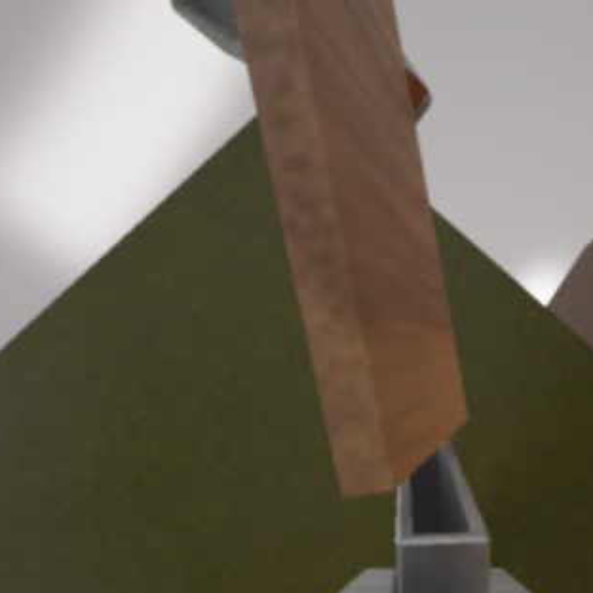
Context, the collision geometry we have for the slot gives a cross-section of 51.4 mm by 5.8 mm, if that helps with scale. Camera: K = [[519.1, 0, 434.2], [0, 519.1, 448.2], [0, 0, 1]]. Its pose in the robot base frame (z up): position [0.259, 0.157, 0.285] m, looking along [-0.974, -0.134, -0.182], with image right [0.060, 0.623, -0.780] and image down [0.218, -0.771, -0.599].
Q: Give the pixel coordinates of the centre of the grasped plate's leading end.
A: [425, 446]

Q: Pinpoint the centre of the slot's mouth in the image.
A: [430, 467]

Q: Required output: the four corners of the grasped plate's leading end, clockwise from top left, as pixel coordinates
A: [342, 498], [441, 424], [468, 419], [394, 491]

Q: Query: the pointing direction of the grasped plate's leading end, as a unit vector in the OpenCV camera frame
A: [0.19, 0.97, 0.15]

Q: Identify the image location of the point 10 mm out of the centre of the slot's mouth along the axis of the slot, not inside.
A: [428, 398]

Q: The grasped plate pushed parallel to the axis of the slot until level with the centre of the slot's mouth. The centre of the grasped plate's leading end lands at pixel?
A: [426, 469]

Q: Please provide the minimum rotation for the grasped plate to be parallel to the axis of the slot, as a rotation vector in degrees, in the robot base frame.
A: [-10, 3, -3]

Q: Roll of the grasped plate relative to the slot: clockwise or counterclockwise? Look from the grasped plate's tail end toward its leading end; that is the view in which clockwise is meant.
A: clockwise

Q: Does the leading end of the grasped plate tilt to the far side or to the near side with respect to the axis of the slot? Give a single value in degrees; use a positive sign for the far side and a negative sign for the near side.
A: -4

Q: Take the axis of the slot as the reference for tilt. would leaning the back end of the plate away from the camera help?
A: no

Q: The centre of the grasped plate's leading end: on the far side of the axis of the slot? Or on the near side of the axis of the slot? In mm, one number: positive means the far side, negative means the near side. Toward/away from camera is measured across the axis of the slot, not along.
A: -1.5
